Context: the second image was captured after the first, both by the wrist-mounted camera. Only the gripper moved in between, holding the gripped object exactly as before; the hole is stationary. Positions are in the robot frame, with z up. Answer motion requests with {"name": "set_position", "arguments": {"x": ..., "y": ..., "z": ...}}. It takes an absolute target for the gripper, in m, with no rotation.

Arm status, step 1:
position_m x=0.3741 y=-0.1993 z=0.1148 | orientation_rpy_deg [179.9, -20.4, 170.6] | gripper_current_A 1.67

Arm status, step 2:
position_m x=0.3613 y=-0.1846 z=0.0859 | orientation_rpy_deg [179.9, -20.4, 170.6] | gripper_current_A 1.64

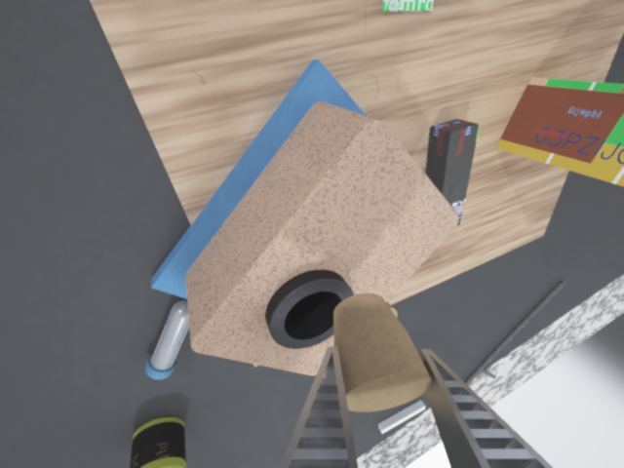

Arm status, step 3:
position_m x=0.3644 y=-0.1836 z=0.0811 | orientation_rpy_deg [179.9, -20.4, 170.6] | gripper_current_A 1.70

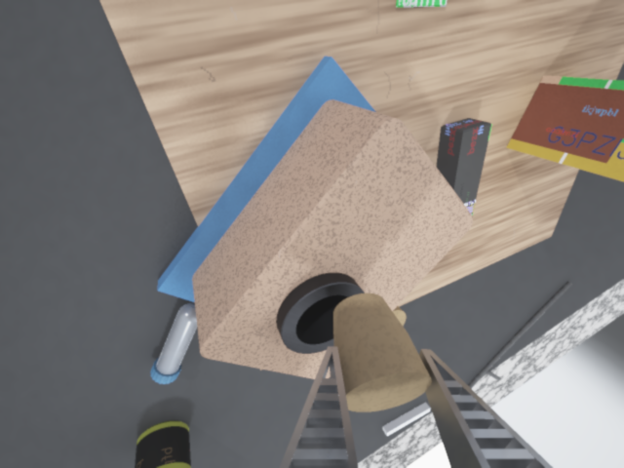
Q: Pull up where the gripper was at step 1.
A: x=0.3741 y=-0.1993 z=0.1148

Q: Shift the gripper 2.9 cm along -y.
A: {"name": "set_position", "arguments": {"x": 0.3644, "y": -0.2126, "z": 0.0811}}
